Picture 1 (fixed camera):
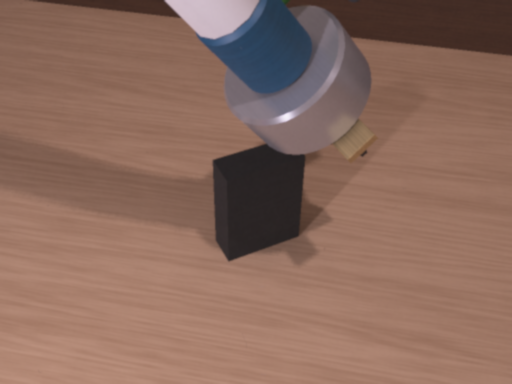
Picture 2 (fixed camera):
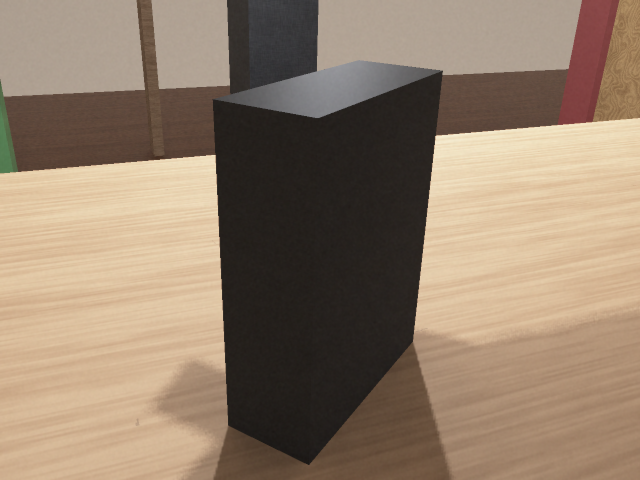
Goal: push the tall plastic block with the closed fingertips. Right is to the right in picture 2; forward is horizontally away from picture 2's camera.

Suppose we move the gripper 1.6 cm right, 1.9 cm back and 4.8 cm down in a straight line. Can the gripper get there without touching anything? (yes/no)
yes
